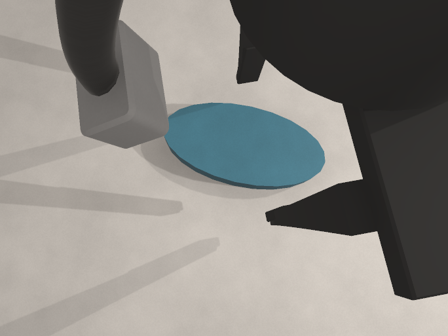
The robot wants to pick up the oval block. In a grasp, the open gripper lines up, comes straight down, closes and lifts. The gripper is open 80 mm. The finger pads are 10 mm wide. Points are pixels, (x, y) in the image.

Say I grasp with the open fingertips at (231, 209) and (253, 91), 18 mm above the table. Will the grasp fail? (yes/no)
yes
